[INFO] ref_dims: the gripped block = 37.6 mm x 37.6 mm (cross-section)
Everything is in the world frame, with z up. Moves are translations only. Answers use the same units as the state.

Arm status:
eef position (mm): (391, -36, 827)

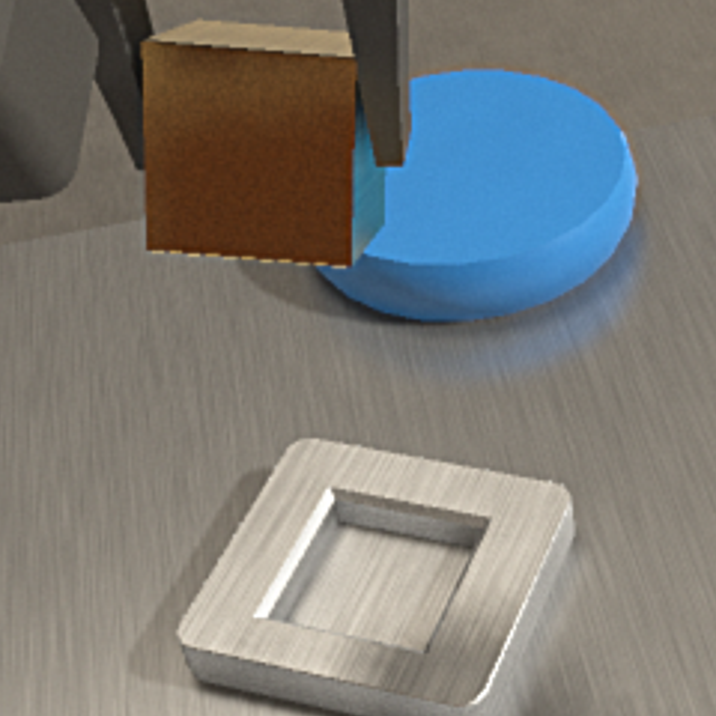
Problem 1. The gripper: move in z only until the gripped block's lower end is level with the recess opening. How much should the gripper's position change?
(0, 0, -99)
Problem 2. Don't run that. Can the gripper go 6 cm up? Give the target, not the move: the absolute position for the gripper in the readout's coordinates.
(391, -36, 887)
